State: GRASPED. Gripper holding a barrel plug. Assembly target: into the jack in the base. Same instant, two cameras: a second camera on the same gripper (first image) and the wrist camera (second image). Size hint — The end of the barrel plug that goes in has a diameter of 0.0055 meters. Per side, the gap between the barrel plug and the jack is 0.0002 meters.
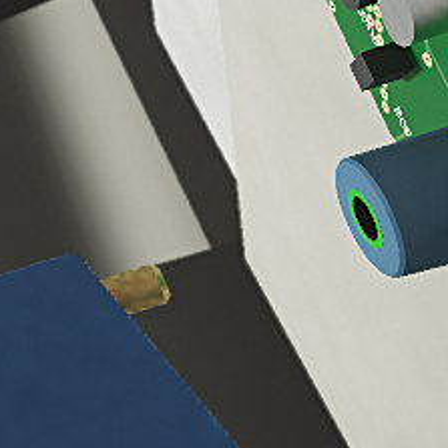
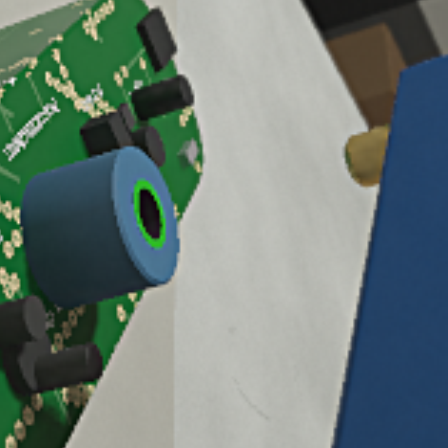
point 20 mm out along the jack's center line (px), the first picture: (190, 267)
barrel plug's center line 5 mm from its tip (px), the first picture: (125, 293)
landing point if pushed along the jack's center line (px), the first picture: (369, 224)
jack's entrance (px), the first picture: (365, 218)
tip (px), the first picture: (164, 281)
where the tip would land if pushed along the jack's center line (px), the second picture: (149, 220)
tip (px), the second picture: (351, 164)
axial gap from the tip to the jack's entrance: 24 mm
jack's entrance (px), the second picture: (149, 213)
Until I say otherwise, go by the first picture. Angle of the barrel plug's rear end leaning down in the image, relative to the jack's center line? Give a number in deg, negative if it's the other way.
+1.9
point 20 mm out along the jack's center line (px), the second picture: (317, 166)
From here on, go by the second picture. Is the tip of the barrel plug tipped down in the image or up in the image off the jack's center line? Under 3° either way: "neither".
neither
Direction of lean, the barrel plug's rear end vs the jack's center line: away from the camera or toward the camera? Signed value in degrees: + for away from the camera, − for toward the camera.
-2.2
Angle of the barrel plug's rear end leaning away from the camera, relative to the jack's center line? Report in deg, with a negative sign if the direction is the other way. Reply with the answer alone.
-2.2
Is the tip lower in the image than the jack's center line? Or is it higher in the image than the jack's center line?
lower
